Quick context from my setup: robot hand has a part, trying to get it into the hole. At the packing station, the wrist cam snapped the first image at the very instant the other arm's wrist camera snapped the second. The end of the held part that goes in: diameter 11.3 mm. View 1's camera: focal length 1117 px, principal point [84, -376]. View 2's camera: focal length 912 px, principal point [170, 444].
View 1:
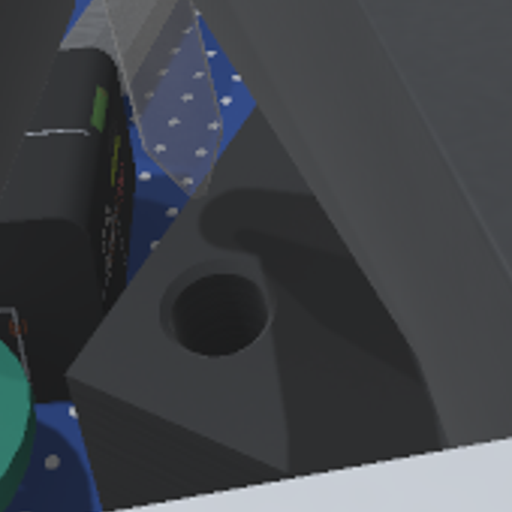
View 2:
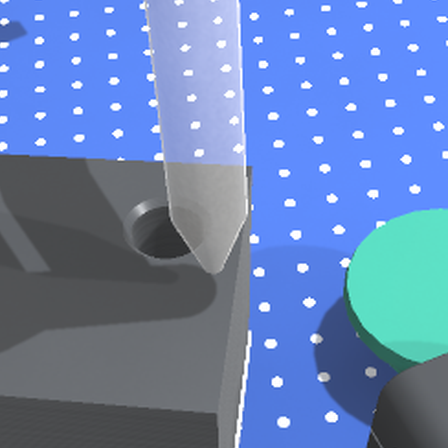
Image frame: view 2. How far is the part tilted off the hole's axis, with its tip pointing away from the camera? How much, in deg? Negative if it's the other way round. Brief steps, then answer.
Tip at [213, 267]
30 mm back along its center line: [198, 83]
If it were straight, that would be at [209, 96]
The difference has a component of 14.9 px away from the camera
At about 4.83 px/mm, that's 14.9 / 4.83 = 3.1 mm
Its rear end leans asin(3.1 / 30) = 6° that way, so its tip points towards the camera
Final answer: -6
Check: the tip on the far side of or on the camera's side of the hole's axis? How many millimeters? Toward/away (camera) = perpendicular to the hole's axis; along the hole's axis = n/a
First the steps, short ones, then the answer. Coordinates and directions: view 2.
View 2: tip at [213, 267], hole at [167, 226]
View 1: tip at [196, 190], hole at [217, 305]
Let g be the gap along the axis, d the offset away from view 2's camera, and s the offset to the right in view 2
s ≈ 7.0 mm
In view 2 it looks -6.7 mm out along the axis: 0.74 g + 0.68 d - 0.02 s = -6.7
In view 1 it looks 13.8 mm out along the axis: 0.72 g - 0.6 d + 0.34 s = 13.8
Solving: g = 4.1 mm, d = -14.1 mm
Final answer: Camera's side, 14.1 mm
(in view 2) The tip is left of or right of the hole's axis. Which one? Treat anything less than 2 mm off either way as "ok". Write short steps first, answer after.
Tip at [213, 267], hole at [167, 226]
Gap along the axis ≈ 4.1 mm
Pushed straight in, it lands at [213, 286]
Its miss has a component of 43.1 px right
Scale that way ≈ 6.18 px/mm
Offset = 43.1 / 6.18 = 7.0 mm
Final answer: Right
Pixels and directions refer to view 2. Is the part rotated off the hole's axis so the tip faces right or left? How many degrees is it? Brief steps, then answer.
Tip at [213, 267]
30 mm back along its center line: [198, 83]
If it were straight, that would be at [209, 96]
The difference has a component of 9.5 px left
At about 7.85 px/mm, that's 9.5 / 7.85 = 1.2 mm
Its rear end leans asin(1.2 / 30) = 2° that way, so its tip points right
Final answer: Right, 2°
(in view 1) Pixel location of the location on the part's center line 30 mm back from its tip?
[151, 14]
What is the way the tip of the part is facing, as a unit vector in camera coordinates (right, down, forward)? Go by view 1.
[0.23, 0.92, 0.31]
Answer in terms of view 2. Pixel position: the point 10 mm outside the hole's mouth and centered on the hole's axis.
[163, 178]
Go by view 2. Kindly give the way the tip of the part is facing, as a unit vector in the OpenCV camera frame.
[0.10, 0.64, 0.76]
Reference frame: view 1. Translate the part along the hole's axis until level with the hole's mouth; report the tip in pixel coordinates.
[202, 215]
